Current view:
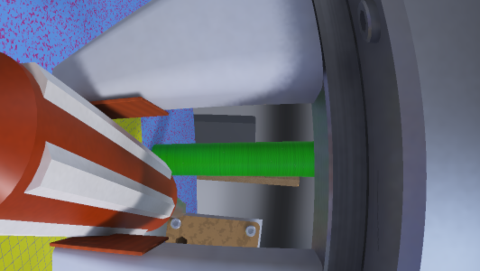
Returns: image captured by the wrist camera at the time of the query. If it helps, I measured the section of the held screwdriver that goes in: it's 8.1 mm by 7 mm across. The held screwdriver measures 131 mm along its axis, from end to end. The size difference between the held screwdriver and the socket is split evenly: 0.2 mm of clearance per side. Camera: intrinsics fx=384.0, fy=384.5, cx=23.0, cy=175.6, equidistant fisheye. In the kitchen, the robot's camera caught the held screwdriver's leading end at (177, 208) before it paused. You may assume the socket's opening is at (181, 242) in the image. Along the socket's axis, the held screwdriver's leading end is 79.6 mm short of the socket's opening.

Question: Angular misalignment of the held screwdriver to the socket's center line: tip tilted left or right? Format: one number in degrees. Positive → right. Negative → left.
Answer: 1
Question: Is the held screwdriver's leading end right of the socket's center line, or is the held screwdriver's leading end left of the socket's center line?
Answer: Right
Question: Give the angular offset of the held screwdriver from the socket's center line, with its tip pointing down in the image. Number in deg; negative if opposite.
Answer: 1
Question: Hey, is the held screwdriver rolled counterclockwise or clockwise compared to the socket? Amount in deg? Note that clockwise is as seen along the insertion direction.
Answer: Counterclockwise, 3 deg
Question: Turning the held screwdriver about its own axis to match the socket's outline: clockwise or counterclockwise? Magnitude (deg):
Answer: Clockwise, 3 deg
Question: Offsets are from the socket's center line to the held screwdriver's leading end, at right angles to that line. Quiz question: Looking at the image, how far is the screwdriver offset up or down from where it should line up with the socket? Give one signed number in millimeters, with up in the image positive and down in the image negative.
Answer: +17 mm
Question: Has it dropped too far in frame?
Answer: No
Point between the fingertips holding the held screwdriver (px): (72, 176)
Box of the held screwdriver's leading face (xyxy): [170, 200, 185, 216]
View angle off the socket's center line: 9 deg
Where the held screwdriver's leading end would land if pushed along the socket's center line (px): (198, 214)
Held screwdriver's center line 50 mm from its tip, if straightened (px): (150, 200)
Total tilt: 1 deg
